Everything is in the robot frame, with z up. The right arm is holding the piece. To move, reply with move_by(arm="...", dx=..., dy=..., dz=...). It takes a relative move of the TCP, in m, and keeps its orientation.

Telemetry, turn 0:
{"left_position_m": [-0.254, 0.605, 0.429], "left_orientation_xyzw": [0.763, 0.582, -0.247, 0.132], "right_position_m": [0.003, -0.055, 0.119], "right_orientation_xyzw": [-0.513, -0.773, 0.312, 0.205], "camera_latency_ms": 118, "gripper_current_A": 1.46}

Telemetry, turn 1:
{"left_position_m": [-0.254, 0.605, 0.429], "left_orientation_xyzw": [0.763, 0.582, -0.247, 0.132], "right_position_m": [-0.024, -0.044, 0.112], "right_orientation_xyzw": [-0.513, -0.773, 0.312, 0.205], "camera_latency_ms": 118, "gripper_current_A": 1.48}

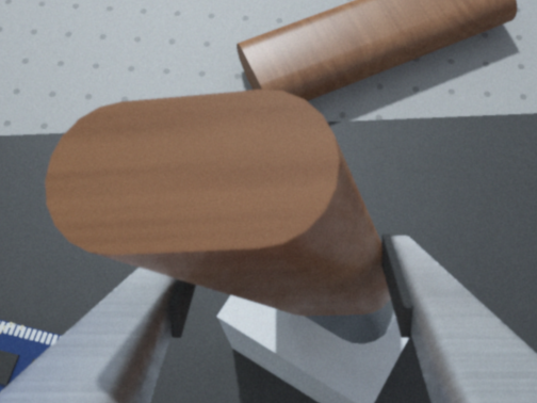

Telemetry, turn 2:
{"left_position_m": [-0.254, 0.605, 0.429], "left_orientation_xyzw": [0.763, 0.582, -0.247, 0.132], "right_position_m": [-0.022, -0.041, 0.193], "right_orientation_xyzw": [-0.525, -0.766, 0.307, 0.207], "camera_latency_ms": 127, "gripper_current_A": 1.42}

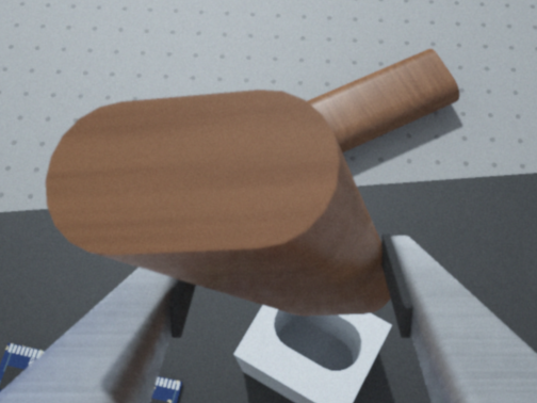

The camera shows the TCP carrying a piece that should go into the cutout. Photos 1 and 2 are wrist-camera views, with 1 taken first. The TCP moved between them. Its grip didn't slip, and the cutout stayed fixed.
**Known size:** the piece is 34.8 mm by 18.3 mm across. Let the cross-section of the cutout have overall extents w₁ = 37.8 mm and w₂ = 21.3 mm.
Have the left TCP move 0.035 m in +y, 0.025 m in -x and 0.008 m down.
move_by(arm="left", dx=-0.025, dy=0.035, dz=-0.008)

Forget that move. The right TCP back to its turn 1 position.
move_by(arm="right", dx=-0.002, dy=-0.003, dz=-0.081)
